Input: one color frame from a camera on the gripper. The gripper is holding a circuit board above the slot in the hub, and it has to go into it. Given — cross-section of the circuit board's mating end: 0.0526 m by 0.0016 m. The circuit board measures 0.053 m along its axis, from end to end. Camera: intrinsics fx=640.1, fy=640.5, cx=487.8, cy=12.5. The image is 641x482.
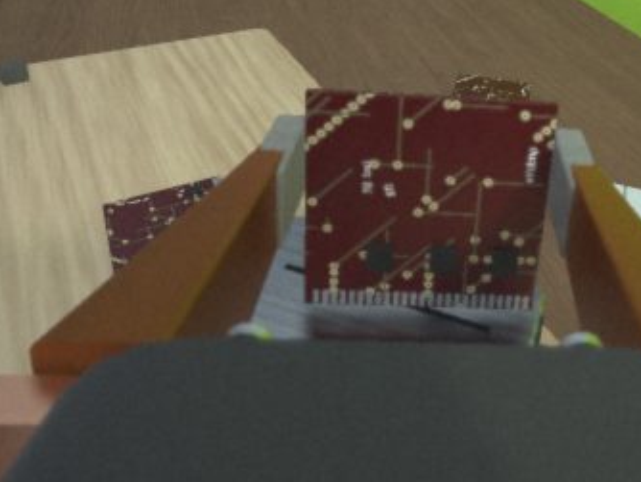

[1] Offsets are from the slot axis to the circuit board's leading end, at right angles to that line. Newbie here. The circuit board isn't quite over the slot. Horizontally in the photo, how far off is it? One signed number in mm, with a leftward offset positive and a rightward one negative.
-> -8.7 mm
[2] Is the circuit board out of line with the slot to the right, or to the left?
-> right
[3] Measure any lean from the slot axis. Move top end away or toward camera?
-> toward
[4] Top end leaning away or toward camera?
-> away
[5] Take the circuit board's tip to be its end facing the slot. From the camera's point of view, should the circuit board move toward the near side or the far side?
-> Toward the far side.
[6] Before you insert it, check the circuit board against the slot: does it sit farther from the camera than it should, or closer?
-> Closer
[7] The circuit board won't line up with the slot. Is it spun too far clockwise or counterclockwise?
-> It's spun 19° too far counterclockwise.
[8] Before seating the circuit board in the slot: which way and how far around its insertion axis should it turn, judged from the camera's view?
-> clockwise 19°
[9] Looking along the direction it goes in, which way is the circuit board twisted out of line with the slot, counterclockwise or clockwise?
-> It's twisted 19° counterclockwise out of line.
